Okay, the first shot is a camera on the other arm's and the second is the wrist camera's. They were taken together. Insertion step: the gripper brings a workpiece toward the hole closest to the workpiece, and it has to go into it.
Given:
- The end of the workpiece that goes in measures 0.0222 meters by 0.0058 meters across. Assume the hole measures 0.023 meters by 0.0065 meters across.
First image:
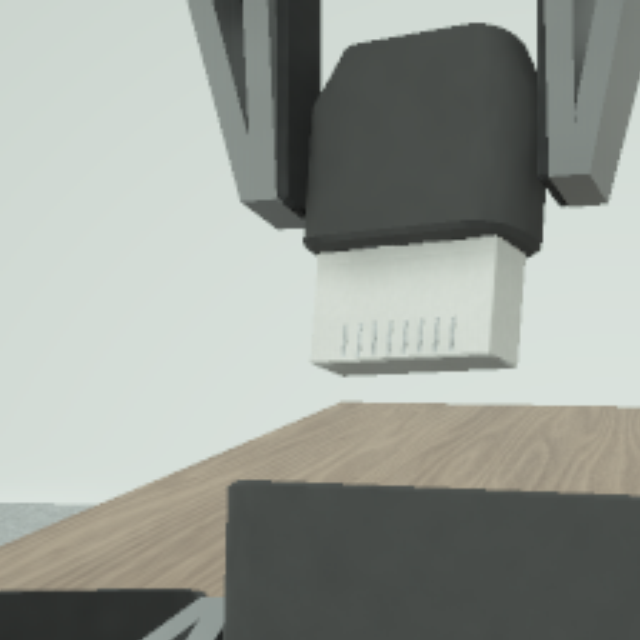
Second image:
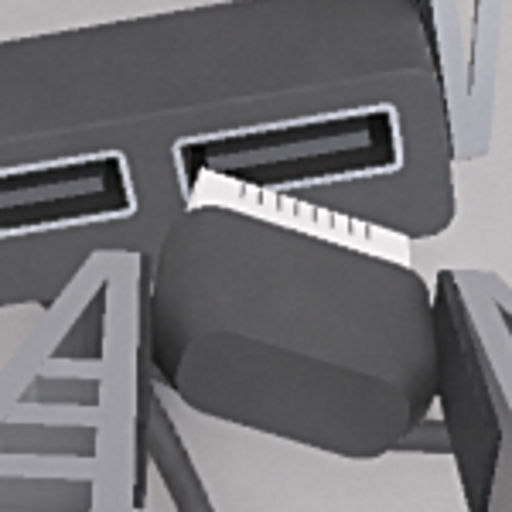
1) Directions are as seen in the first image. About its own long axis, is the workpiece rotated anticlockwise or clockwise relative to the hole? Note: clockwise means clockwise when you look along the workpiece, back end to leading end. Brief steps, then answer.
Across its leading end, its midline runs from [326, 370] to [503, 361]
Matched to the hole, that would run from [304, 357] to [518, 375]
So it's rolled about 29° clockwise
=> clockwise
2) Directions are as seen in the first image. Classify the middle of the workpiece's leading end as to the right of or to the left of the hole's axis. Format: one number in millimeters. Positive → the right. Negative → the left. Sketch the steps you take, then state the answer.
Leading end at [412, 366], hole at [406, 495]
Gap along the axis ≈ 13.7 mm
Pushed straight in, it lands at [408, 498]
Its miss has a component of 1.5 px to the right
Scale that way ≈ 9.76 px/mm
Offset = 1.5 / 9.76 = 0.2 mm
=> 0.2
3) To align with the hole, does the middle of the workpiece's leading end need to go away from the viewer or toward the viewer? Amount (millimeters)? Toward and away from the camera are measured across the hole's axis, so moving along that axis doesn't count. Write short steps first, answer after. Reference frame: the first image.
The first image: leading end at [412, 366], hole at [406, 495]
The second image: leading end at [295, 226], hole at [288, 154]
Let g be the gap along the axis, d the offset away from the first image's camera, and s the offset to the right in the first image
s ≈ 0.2 mm
In the first image it looks 13.3 mm out along the axis: 0.99 g - 0.14 d = 13.3
In the second image it looks 7.2 mm out along the axis: 0.4 g + 0.9 d + 0.18 s = 7.2
Solving: g = 13.7 mm, d = 1.9 mm
=> 1.9 mm toward
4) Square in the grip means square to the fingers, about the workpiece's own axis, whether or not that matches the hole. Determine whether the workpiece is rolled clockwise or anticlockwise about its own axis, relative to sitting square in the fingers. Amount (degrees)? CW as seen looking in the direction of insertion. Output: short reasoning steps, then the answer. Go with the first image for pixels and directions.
Across its leading end, its midline runs from [326, 370] to [503, 361]
Square in the fingers, that would run from [312, 364] to [514, 368]
So it's rolled about 14° clockwise
=> 14 degrees clockwise
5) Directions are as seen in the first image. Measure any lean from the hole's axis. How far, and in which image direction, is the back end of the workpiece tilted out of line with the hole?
2° to the right
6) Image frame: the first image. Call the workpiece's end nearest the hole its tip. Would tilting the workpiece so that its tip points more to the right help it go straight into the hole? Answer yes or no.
yes
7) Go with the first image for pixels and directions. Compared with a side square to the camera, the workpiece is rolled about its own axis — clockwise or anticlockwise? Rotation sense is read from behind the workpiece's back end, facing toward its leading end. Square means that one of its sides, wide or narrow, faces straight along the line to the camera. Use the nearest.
clockwise
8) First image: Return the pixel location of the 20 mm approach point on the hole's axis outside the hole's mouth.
[412, 300]
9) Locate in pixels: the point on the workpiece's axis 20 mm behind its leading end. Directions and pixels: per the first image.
[425, 173]
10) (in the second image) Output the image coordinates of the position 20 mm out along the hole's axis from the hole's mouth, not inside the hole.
[294, 237]
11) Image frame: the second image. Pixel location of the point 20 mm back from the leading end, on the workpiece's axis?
[294, 324]
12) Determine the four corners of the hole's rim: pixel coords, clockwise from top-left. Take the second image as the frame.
[178, 145], [389, 109], [397, 164], [190, 198]
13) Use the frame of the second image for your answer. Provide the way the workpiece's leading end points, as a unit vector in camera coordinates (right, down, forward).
[0.02, -0.55, 0.84]
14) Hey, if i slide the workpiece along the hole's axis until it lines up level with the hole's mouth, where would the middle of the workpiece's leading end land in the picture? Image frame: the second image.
[291, 170]
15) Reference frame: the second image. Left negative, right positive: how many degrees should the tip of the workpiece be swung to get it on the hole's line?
-2°
